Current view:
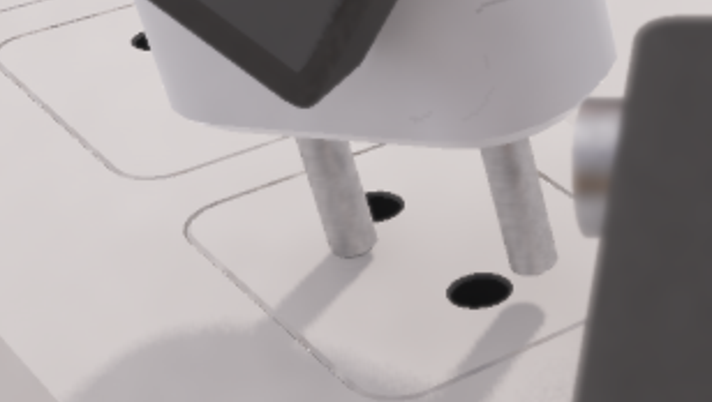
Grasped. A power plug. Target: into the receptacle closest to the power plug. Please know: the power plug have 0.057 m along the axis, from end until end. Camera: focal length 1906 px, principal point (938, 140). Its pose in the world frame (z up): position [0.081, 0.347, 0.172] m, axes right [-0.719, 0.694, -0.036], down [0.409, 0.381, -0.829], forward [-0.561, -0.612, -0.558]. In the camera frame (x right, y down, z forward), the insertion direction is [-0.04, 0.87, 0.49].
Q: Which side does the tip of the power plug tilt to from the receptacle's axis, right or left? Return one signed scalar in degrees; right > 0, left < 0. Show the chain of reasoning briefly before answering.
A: Tip at (443, 257)
20 mm back along its center line: (390, 66)
If it were straight, that would be at (423, 64)
The difference has a component of 33.1 px left
At about 11.93 px/mm, that's 33.1 / 11.93 = 2.8 mm
Its back end leans asin(2.8 / 20) = 8° that way, so its tip points right
Answer: 8
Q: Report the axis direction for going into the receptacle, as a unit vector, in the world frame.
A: [0.11, 0.00, -0.99]
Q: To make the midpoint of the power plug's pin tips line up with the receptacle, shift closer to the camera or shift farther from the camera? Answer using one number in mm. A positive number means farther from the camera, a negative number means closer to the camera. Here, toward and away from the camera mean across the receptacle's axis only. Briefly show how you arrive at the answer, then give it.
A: Tip at (443, 257), receptacle at (424, 247)
Gap along the axis ≈ 1.6 mm
Pushed straight in, it lands at (445, 271)
Its miss has a component of 26.5 px closer to the camera
Scale that way ≈ 5.77 px/mm
Offset = 26.5 / 5.77 = 4.6 mm
Answer: 4.6
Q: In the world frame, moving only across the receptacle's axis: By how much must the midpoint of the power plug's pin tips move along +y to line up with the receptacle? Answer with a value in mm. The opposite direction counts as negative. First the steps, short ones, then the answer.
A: Move right ≈ -1.6 mm, along [-0.88, 0.47, -0.10]
Move farther from the camera ≈ 4.6 mm, along [-0.47, -0.88, -0.05]
y: -1.6 × 0.47 + 4.6 × -0.88 = -4.8 mm
Answer: -4.8
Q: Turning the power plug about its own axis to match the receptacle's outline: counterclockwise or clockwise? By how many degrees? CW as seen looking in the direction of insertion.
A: 29° clockwise
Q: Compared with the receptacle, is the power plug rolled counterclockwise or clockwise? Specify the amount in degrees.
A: 29° counterclockwise
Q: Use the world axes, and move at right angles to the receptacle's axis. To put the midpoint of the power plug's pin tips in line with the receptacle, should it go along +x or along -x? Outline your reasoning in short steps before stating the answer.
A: Move right ≈ -1.6 mm, along [-0.88, 0.47, -0.10]
Move farther from the camera ≈ 4.6 mm, along [-0.47, -0.88, -0.05]
x: -1.6 × -0.88 + 4.6 × -0.47 = -0.8 mm
Answer: -x
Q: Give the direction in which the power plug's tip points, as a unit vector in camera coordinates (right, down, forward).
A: [0.10, 0.86, 0.51]
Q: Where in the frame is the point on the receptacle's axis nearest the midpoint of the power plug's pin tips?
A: (423, 232)
